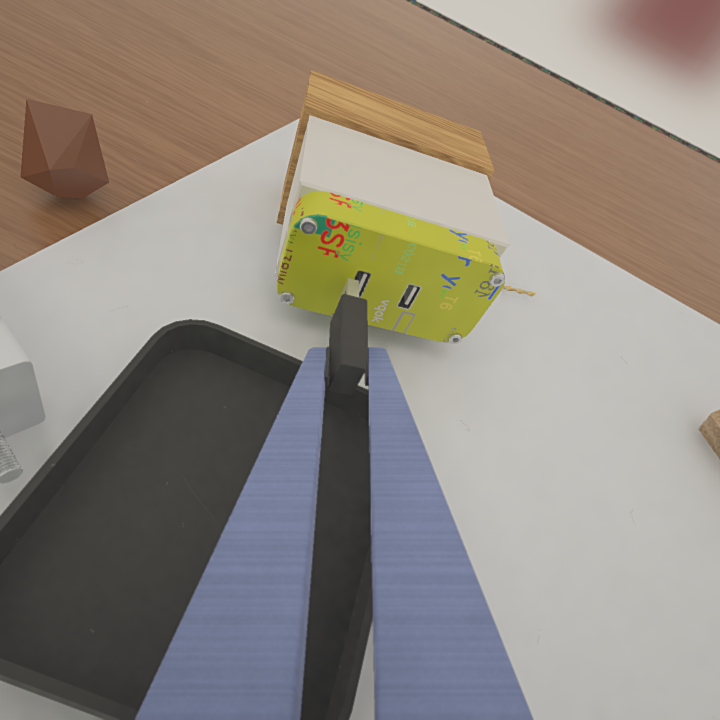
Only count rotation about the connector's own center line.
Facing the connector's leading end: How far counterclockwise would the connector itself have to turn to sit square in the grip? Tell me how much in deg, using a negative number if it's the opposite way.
-18.8
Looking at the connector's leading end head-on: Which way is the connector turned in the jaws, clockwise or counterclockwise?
Counterclockwise
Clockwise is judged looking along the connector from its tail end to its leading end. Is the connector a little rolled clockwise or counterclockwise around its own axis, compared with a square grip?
Clockwise
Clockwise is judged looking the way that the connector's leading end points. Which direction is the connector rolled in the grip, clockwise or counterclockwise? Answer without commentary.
Clockwise
